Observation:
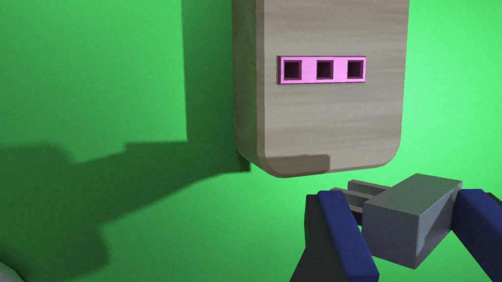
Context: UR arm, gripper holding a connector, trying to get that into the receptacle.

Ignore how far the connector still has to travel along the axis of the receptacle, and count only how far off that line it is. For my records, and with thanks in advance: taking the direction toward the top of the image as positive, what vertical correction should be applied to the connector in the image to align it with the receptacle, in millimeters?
+38.4 mm
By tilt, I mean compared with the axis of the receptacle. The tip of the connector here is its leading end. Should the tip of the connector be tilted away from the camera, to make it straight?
Yes
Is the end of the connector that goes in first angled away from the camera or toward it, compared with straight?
toward
